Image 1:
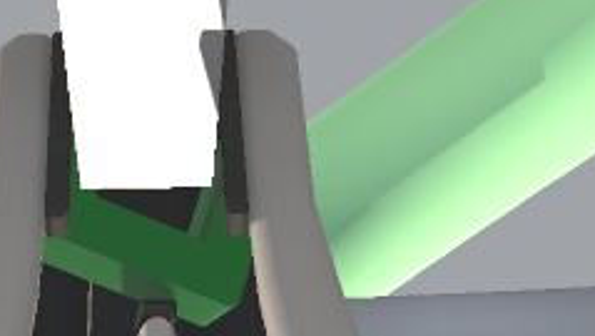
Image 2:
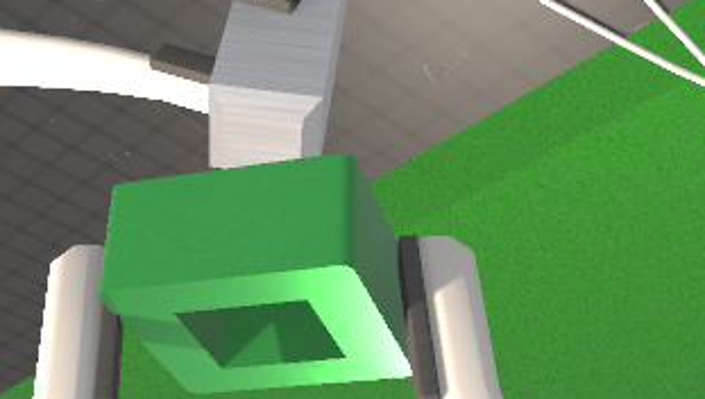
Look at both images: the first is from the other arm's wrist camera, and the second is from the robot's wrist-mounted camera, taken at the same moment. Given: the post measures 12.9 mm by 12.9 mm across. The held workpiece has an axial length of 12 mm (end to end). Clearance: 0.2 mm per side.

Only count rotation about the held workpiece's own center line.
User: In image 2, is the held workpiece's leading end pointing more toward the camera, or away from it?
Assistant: Away
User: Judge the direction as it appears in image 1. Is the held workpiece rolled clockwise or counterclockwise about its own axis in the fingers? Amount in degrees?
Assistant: Clockwise, 18.1°
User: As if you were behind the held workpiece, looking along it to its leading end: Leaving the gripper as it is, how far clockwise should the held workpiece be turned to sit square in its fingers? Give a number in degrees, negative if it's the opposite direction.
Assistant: 18.1
